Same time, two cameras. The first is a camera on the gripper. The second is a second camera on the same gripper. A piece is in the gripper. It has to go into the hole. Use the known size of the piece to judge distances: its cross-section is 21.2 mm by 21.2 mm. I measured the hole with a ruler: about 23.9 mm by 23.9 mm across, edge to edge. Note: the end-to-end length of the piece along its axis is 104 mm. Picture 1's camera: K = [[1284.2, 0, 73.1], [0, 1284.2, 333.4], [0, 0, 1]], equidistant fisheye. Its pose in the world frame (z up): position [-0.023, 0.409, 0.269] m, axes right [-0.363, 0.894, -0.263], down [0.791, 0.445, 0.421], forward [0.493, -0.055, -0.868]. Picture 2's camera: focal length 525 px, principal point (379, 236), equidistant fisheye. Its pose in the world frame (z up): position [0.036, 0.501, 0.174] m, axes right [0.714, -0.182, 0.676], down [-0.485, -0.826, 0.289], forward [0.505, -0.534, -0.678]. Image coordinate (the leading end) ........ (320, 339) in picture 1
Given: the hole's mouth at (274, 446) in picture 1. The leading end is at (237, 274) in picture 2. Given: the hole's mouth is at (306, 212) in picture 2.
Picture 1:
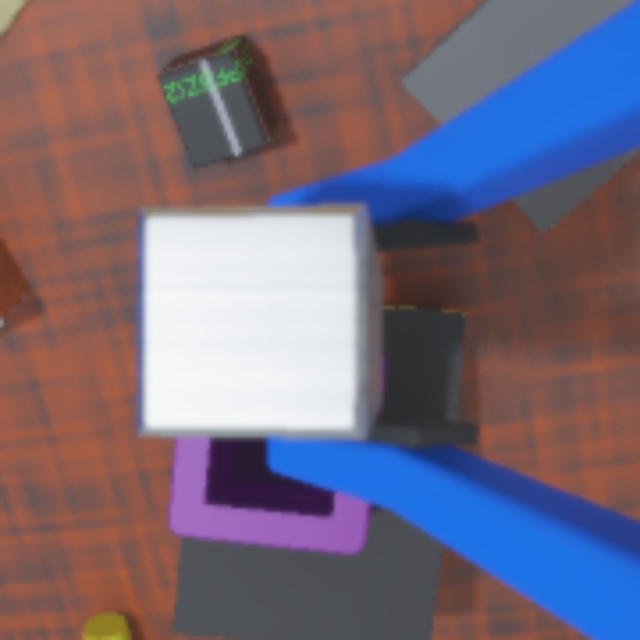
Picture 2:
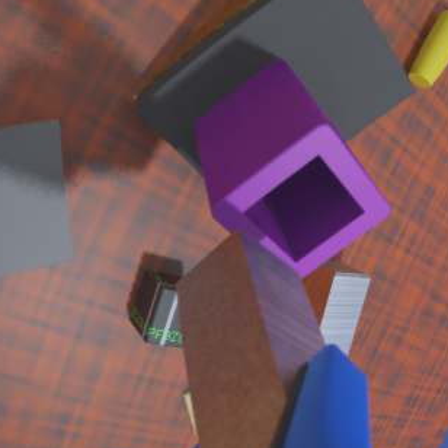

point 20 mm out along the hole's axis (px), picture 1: (262, 457)
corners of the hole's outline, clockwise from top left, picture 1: (215, 375), (345, 387), (332, 518), (203, 504)
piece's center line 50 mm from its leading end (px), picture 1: (297, 333)
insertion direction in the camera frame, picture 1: [0.25, 0.00, 0.97]
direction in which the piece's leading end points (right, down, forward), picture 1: [0.25, 0.02, 0.97]
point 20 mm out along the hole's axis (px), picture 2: (329, 260)
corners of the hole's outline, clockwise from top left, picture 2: (242, 212), (318, 154), (365, 212), (295, 263)
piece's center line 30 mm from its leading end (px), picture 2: (262, 373)
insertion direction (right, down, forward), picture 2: [-0.37, -0.59, 0.72]
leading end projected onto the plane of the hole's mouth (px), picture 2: (228, 241)
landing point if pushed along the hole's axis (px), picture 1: (324, 339)
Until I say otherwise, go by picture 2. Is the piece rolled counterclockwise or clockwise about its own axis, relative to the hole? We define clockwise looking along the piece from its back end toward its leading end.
counterclockwise
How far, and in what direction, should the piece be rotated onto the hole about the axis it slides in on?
5 degrees clockwise
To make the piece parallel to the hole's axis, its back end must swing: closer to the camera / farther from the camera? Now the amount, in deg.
closer, 1 deg
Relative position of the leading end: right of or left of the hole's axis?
left
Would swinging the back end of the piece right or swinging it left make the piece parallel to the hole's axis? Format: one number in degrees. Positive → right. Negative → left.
1
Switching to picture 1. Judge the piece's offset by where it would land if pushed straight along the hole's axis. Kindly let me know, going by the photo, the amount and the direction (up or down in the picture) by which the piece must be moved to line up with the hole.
Down, 19.5 mm
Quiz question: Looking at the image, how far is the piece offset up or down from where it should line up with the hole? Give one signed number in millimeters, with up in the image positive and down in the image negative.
+19.5 mm
